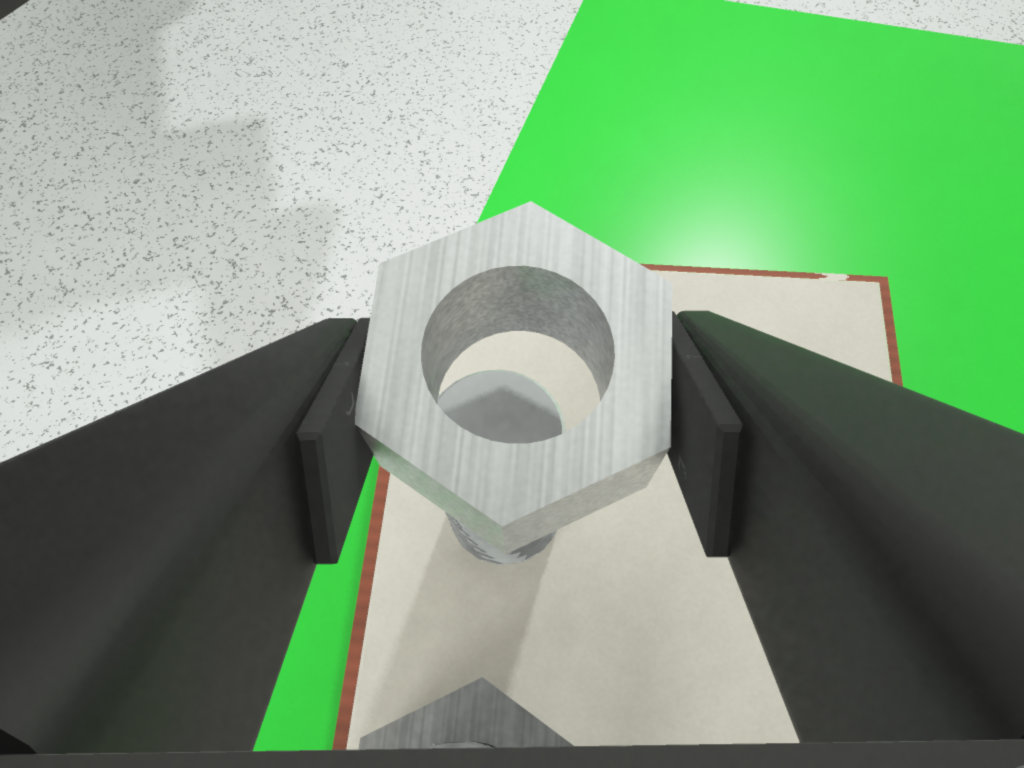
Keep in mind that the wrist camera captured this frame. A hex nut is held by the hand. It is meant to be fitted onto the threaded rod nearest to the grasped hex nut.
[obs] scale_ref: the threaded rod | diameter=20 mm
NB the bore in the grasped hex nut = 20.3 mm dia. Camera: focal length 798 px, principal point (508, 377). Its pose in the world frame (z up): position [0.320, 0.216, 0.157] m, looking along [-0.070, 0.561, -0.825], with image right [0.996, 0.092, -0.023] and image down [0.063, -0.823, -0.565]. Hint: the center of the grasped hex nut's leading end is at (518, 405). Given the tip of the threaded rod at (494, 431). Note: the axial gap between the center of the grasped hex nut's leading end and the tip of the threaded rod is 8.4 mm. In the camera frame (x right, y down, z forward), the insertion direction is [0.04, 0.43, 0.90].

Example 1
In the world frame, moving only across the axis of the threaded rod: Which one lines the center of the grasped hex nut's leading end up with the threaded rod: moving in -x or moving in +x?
-x
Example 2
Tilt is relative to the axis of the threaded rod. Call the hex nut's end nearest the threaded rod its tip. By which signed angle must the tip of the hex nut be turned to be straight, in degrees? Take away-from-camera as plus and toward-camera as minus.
-4°
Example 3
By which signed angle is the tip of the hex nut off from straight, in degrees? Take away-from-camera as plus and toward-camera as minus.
+4°
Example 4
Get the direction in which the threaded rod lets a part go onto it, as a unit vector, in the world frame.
[0.00, 0.15, -0.99]
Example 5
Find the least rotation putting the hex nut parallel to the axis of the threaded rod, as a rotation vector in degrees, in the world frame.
[-4, -1, 0]
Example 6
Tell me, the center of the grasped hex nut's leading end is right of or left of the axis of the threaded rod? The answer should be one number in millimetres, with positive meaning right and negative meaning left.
3.4
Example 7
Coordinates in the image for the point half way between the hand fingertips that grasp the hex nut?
(517, 365)
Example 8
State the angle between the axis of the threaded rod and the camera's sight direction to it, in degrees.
22°
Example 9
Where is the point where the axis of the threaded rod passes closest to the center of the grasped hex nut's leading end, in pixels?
(491, 406)
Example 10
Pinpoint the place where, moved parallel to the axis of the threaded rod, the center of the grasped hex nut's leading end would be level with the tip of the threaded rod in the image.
(520, 430)
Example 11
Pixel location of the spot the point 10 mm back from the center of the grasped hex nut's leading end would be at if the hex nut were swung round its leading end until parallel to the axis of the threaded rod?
(516, 369)
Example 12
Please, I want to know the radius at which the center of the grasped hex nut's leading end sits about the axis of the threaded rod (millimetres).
3.5 mm
